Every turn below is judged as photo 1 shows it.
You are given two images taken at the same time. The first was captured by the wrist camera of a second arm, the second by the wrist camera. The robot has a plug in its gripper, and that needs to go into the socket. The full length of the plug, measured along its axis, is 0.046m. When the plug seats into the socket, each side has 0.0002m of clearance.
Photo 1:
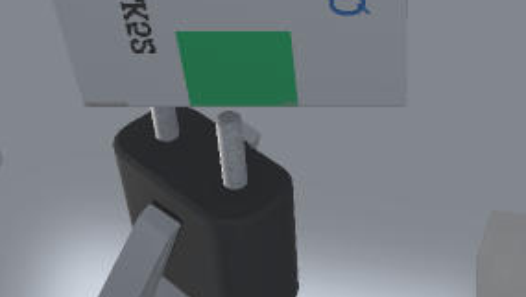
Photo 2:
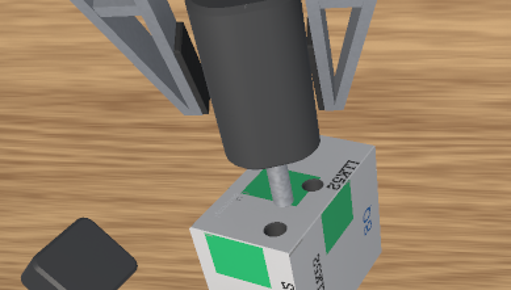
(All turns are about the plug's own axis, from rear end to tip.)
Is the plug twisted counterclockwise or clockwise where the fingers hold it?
clockwise
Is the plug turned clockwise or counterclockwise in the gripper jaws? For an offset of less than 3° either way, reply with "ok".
clockwise
